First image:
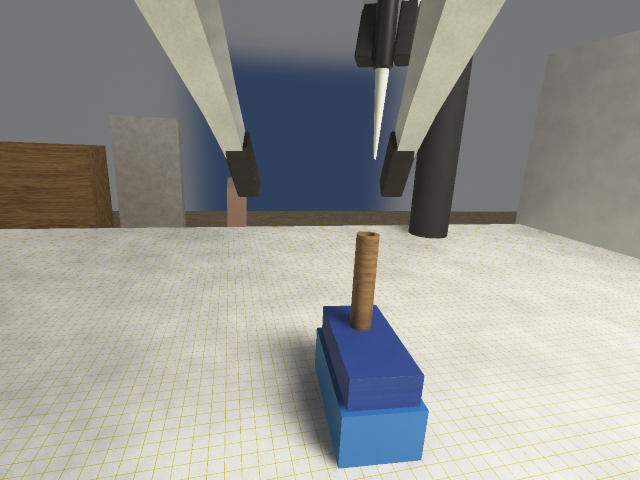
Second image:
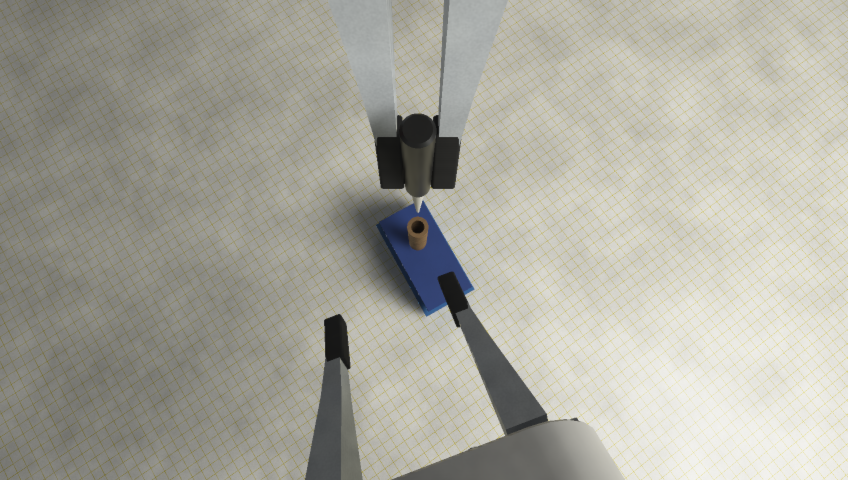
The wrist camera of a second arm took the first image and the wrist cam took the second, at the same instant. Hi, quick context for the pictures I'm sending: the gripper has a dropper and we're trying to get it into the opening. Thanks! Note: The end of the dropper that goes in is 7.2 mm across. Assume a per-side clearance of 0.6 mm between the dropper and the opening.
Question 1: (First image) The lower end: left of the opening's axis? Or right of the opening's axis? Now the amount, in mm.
0.0 mm

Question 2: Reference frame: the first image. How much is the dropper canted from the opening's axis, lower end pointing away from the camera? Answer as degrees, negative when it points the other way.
0

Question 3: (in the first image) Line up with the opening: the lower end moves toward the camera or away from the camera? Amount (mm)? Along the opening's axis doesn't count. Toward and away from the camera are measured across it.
0.0 mm

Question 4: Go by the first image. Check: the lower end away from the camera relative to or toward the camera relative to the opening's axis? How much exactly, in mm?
0.0 mm
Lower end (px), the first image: [374, 159]
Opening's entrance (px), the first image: [368, 234]
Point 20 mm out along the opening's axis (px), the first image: [371, 200]
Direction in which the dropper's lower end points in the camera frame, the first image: [-0.05, 0.96, 0.26]
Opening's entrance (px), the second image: [417, 227]
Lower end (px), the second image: [417, 211]
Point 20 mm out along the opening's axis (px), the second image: [417, 220]
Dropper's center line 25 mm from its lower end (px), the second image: [417, 198]
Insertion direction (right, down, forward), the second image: [0.00, 0.17, 0.99]
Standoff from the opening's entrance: 42.8 mm
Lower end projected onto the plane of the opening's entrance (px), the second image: [417, 227]
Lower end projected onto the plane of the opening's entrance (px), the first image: [368, 234]
